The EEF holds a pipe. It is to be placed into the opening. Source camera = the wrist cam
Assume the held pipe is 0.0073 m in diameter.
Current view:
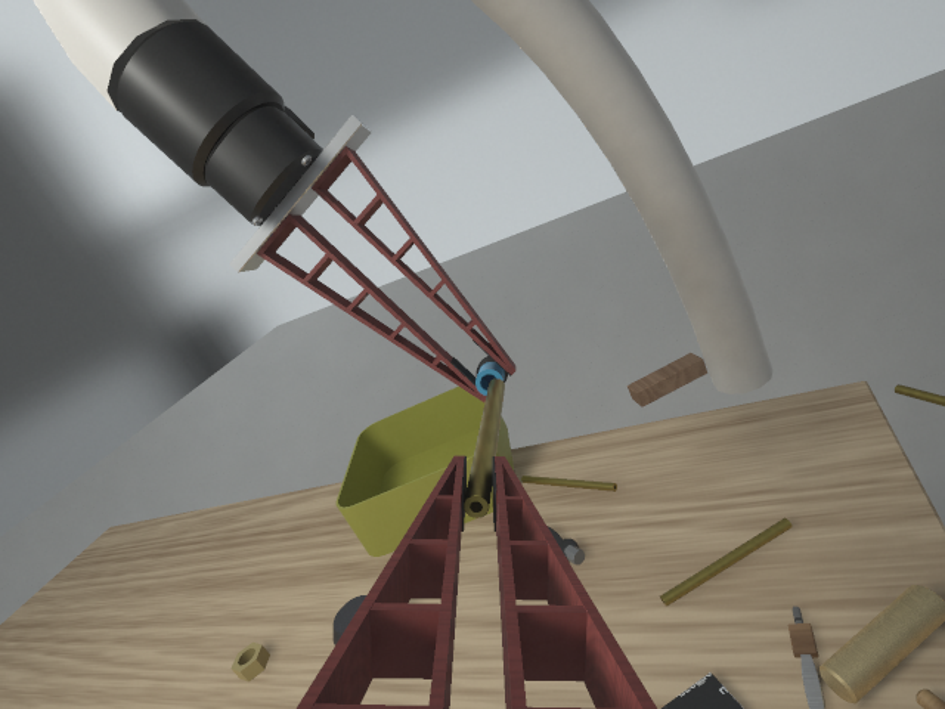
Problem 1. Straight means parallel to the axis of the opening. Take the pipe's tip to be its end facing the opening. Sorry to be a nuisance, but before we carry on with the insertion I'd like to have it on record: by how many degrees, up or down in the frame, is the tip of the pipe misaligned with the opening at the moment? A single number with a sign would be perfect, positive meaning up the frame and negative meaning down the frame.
+7°
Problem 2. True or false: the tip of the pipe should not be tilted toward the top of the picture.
True
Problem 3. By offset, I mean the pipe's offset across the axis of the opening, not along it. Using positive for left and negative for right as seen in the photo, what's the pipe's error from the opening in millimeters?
-3.6 mm
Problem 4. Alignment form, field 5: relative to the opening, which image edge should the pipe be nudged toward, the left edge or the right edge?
Left edge
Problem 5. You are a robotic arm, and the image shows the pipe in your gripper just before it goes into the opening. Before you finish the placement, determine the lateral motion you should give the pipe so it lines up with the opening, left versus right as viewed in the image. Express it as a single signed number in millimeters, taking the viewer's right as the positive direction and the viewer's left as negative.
-3.6 mm
